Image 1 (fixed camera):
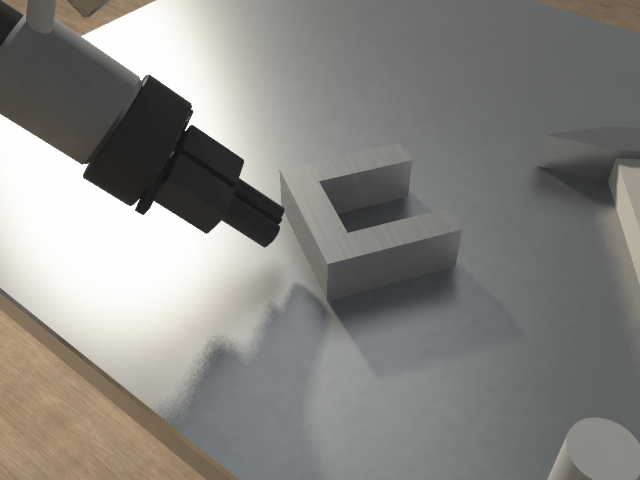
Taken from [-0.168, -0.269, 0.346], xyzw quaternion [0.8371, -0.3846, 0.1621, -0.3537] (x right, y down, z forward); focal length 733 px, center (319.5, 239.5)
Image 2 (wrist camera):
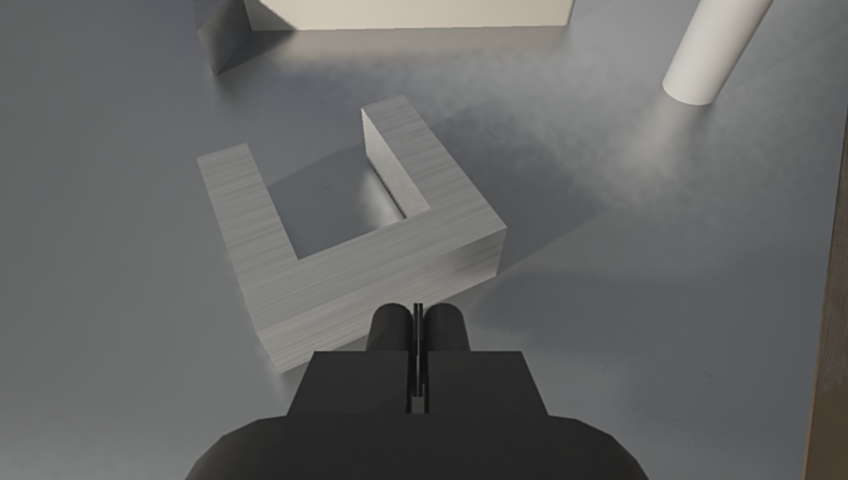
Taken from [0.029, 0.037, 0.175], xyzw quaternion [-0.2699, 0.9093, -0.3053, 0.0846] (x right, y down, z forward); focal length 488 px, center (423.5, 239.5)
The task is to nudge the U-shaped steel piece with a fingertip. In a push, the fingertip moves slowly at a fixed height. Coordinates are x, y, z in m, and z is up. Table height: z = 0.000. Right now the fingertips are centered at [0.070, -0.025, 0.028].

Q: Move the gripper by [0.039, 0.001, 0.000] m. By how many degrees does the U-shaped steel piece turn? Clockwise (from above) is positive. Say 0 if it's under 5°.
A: 20

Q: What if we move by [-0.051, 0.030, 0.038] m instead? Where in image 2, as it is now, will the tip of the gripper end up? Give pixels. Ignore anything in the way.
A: [547, 476]

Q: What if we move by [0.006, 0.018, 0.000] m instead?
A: [372, 360]
